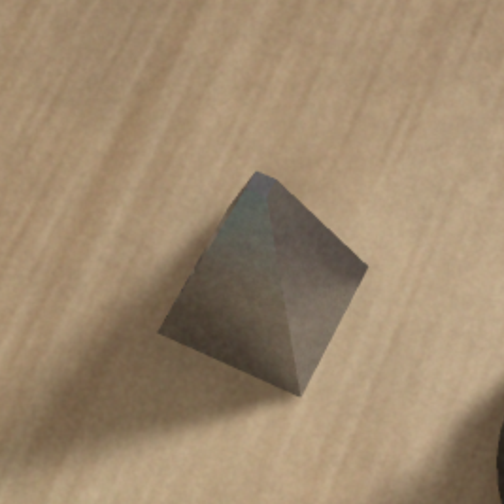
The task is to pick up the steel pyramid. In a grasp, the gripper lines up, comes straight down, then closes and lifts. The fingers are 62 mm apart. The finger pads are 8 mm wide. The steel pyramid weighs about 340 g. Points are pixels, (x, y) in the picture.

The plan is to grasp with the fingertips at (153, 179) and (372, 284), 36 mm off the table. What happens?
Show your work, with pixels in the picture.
Way in: clear.
The fingers overlap it by 26 mm from their tips.
Width at the pads: 20 mm
Once gripped, the pads press on it about 15° from head-on.
Weight: about 340 g
Center of mass: (263, 269), 1 mm horizontally from the middle of where it's gripped
The pads can hold that.
Answer: It's held firmly, and lifts cleanly.
